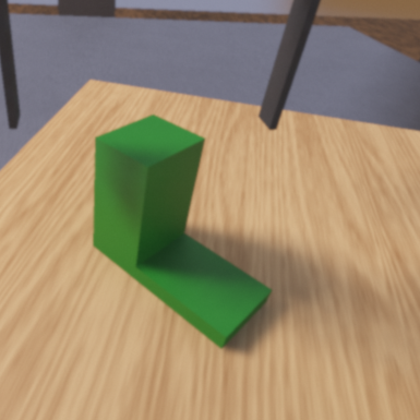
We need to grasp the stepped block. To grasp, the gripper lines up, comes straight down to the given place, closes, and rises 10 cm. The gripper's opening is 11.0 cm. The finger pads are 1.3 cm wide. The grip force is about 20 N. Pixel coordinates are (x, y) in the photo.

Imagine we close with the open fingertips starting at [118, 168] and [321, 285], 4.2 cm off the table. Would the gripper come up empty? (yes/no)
no
